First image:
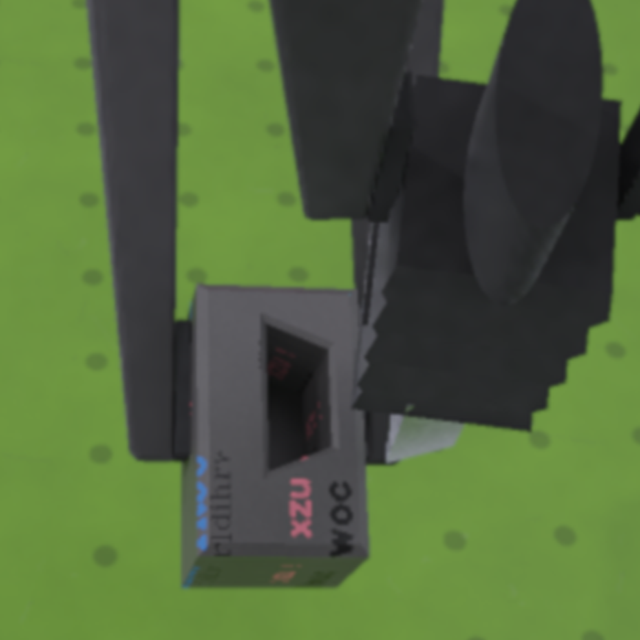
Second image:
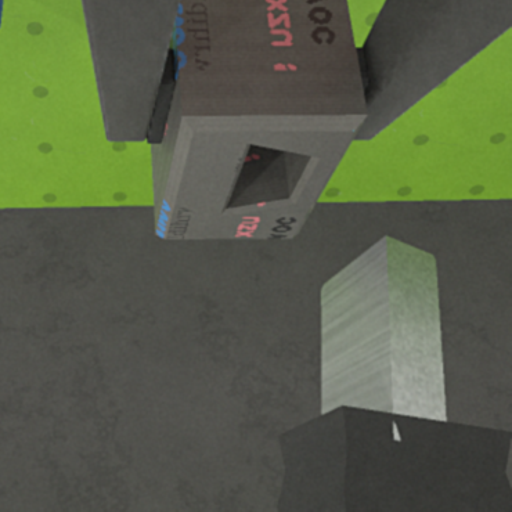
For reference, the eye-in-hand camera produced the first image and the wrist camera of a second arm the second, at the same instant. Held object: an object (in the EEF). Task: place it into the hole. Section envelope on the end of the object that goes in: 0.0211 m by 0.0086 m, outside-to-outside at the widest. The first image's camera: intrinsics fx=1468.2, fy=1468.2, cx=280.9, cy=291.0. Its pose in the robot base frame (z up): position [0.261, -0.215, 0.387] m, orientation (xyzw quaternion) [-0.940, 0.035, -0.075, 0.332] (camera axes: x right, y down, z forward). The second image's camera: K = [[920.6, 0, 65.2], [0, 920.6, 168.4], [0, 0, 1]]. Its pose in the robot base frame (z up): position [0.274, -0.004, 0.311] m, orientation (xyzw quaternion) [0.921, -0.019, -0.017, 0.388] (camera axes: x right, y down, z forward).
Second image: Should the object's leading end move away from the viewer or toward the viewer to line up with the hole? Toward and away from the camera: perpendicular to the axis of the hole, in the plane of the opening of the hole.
Toward

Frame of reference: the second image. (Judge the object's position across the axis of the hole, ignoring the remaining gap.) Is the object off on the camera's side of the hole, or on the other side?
the other side

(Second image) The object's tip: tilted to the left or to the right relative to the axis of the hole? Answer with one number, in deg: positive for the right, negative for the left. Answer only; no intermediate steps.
6.9

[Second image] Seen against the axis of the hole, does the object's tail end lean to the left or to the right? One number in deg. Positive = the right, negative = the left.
-6.9

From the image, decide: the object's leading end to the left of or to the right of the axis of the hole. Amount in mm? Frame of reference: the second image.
13.3 mm right

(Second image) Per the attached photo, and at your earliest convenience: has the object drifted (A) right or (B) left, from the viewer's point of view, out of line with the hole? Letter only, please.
A

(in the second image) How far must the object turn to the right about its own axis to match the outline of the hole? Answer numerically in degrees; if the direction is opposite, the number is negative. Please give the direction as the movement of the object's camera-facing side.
-8.7

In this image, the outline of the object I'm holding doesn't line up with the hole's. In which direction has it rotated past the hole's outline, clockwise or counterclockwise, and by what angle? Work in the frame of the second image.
Clockwise, 8.7°.

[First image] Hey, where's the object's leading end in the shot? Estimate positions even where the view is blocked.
[424, 392]

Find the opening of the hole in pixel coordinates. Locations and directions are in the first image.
[299, 394]

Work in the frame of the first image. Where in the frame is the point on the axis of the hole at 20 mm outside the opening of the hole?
[326, 348]

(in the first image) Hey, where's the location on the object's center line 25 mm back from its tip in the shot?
[451, 328]

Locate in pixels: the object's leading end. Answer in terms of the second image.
[380, 266]

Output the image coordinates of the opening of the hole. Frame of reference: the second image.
[269, 183]

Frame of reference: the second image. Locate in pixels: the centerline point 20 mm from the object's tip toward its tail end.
[385, 410]

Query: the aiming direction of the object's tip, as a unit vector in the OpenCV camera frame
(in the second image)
[0.12, -0.89, 0.44]

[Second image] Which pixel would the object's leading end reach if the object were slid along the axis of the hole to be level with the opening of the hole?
[367, 191]

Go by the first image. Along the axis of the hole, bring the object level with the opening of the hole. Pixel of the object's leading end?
[404, 417]

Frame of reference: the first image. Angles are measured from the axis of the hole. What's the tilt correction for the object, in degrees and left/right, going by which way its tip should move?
7.2° left

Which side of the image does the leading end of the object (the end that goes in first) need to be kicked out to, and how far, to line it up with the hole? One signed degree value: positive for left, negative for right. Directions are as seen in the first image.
7.2°
